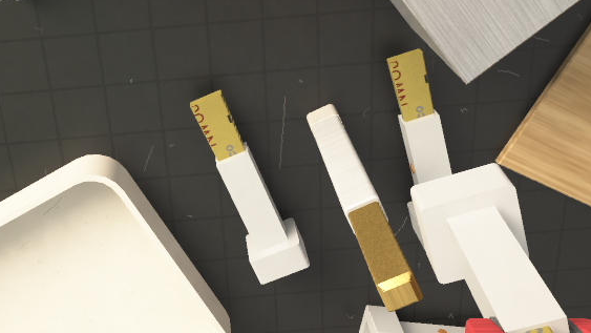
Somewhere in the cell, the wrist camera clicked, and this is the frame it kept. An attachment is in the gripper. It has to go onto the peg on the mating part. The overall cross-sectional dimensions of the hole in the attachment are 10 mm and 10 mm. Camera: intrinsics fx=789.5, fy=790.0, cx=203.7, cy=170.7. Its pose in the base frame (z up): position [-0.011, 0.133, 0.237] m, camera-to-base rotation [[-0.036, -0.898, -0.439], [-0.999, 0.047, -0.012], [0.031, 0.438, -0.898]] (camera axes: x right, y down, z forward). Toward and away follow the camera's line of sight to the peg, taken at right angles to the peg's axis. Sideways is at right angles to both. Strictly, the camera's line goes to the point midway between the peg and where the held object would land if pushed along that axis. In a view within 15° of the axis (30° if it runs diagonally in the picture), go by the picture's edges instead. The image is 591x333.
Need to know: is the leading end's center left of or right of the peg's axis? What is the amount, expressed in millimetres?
Right, 21.5 mm
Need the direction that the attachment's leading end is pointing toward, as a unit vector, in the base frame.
[-0.01, -0.06, -1.00]
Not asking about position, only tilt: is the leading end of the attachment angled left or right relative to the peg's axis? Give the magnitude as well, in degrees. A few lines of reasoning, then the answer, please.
Leading end at x=461, y=211
30 mm back along its center line: x=503, y=284
If it were straight, that would be at x=511, y=286
The difference has a component of 7.1 px left
At about 5.33 px/mm, that's 7.1 / 5.33 = 1.3 mm
Its back end leans asin(1.3 / 30) = 2° that way, so its leading end points right
Answer: Right, 2°
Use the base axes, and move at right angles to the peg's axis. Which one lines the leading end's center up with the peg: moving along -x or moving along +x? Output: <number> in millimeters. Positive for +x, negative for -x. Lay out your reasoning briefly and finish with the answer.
Move right ≈ -21.5 mm, along [0.47, -0.88, 0.00]
Move farther from the camera ≈ 14.8 mm, along [-0.88, -0.47, 0.00]
x: -21.5 × 0.47 + 14.8 × -0.88 = -23.1 mm
Answer: -23.1
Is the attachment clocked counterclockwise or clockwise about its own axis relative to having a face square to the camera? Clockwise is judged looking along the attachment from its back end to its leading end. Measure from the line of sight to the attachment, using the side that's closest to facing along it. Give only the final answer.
Clockwise
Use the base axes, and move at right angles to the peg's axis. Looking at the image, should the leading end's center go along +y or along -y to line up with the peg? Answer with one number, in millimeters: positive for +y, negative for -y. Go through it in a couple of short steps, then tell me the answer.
Move right ≈ -21.5 mm, along [0.47, -0.88, 0.00]
Move farther from the camera ≈ 14.8 mm, along [-0.88, -0.47, 0.00]
y: -21.5 × -0.88 + 14.8 × -0.47 = 12.0 mm
Answer: 12.0
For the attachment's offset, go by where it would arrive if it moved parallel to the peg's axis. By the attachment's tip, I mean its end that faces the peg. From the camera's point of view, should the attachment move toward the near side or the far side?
Toward the far side.
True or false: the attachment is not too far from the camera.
True
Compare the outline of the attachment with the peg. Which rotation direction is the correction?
Counterclockwise
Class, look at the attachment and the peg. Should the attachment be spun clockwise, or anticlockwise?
anticlockwise
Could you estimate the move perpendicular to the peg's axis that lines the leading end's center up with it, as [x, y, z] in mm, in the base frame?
[-23.3, 11.9, 0.0]
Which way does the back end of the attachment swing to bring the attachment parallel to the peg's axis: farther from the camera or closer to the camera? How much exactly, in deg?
Farther, 2°
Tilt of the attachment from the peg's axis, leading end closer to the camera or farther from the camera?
Farther
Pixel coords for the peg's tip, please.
x=401, y=295
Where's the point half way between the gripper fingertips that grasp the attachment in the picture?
x=526, y=326
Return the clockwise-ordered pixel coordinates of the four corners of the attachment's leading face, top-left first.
x=408, y=186, x=497, y=160, x=513, y=235, x=427, y=258
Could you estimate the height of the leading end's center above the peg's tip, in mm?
0.9 mm
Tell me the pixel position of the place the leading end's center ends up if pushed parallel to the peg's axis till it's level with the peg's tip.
x=460, y=209
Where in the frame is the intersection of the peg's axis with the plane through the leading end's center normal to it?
x=402, y=298
